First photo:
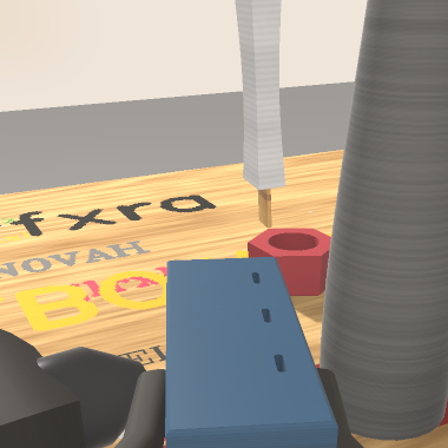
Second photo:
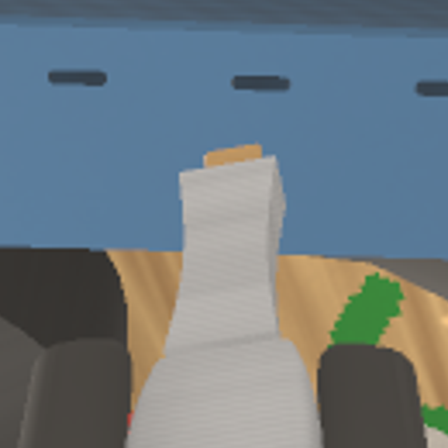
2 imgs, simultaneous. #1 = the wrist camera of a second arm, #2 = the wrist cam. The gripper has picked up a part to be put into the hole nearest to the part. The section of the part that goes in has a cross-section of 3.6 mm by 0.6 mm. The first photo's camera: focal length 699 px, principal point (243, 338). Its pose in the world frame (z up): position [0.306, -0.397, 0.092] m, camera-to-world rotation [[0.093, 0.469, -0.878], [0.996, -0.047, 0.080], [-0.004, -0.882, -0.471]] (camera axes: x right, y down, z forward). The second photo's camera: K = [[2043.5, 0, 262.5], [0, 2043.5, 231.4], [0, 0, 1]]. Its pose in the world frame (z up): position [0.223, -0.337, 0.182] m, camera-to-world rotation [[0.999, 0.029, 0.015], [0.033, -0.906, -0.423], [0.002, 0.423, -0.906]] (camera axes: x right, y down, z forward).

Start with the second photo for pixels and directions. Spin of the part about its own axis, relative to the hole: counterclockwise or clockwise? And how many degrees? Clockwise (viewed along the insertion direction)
13° counterclockwise
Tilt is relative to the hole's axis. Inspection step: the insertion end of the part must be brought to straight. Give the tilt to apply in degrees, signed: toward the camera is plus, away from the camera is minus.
-3°
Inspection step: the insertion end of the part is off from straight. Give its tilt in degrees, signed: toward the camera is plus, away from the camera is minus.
3°
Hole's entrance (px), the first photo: (266, 315)
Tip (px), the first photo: (265, 223)
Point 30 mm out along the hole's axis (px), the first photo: (270, 70)
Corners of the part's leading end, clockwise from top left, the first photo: (258, 220), (262, 219), (272, 227), (268, 228)
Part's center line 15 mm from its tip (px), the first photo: (260, 98)
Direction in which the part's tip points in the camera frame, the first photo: [0.05, 0.88, 0.47]
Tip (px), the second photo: (233, 151)
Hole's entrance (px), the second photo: (261, 83)
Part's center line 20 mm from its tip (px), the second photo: (228, 309)
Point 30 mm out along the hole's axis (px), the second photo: (261, 277)
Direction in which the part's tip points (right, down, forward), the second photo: [0.00, -0.46, 0.89]
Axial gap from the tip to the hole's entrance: 11.8 mm
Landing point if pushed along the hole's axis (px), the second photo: (235, 84)
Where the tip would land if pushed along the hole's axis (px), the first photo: (264, 309)
